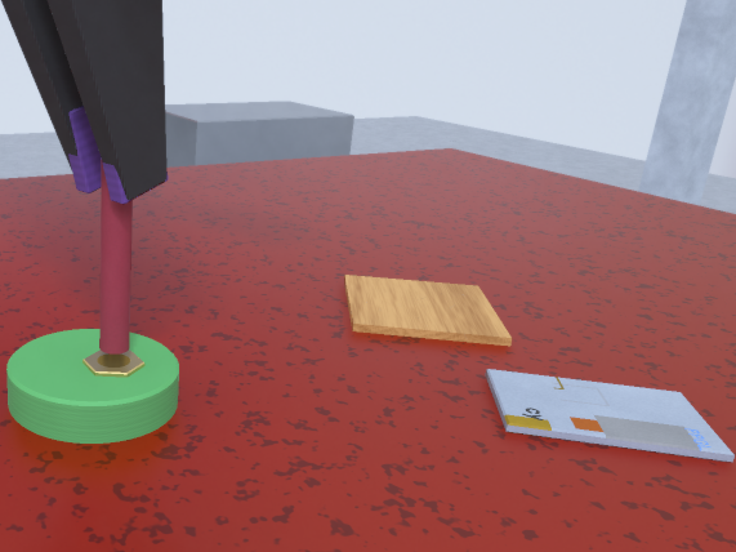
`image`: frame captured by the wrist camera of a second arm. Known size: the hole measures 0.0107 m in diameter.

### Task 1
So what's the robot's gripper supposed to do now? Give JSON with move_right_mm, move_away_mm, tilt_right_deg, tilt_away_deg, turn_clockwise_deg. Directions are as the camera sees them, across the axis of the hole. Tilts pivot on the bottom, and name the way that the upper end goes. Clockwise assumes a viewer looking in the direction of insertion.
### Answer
{"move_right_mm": -0.1, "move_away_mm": -0.1, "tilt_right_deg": 0, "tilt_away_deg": 0, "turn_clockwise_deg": 0}
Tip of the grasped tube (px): (114, 347)
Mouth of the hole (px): (113, 360)
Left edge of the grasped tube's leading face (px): (99, 347)
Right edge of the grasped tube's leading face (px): (129, 348)
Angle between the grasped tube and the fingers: 16°
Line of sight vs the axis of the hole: 64°
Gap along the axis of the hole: 4.4 mm
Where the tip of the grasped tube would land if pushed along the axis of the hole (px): (114, 360)
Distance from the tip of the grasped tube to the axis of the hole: 0.1 mm
